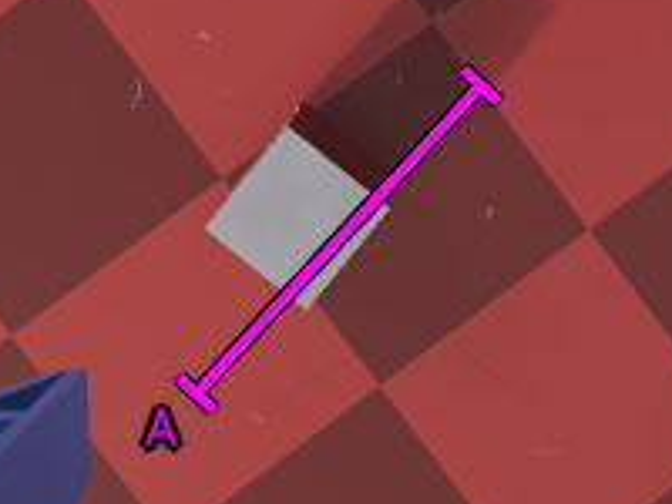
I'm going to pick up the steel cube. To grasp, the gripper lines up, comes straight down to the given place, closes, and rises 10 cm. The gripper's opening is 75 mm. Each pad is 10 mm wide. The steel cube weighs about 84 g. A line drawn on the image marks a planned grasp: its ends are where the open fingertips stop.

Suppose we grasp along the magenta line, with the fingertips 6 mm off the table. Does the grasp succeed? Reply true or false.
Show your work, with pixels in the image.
Open fingertips: (196, 393) and (481, 85)
Way in: clear.
The fingers overlap it by 16 mm from their tips.
Width at the pads: 21 mm
Once gripped, the pads press on it head-on.
Weight: about 84 g
Center of mass: (304, 201), 9 mm horizontally from the middle of where it's gripped
The pads can hold that.
Answer: true
